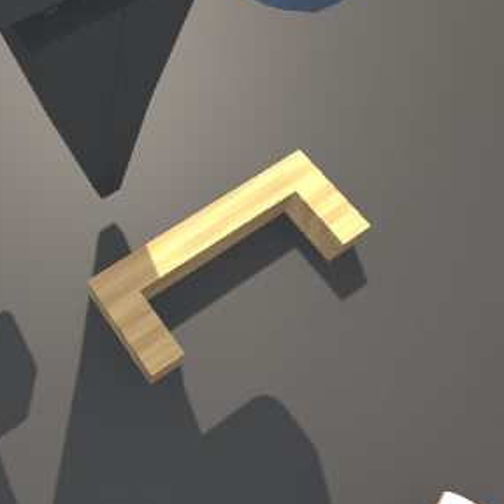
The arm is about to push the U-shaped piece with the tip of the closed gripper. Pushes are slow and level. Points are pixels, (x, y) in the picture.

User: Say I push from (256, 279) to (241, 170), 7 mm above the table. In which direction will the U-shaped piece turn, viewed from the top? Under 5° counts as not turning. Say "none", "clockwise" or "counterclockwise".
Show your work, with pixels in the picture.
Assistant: In the picture, it goes mostly up.
The center of mass is at (218, 248).
The push's line passes right of the center of mass.
Pushing up, right of the center of mass, turns it counterclockwise.
Answer: counterclockwise
